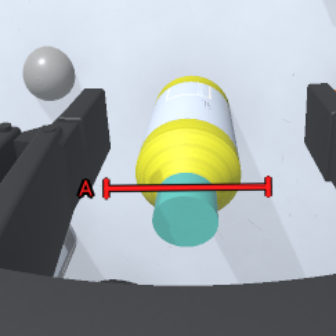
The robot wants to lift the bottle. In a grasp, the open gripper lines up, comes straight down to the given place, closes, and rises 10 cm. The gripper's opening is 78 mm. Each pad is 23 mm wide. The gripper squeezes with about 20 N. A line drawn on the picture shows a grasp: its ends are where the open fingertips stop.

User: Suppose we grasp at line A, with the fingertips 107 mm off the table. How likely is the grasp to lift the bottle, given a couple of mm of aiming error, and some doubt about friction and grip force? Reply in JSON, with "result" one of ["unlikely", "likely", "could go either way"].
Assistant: {"result": "likely"}
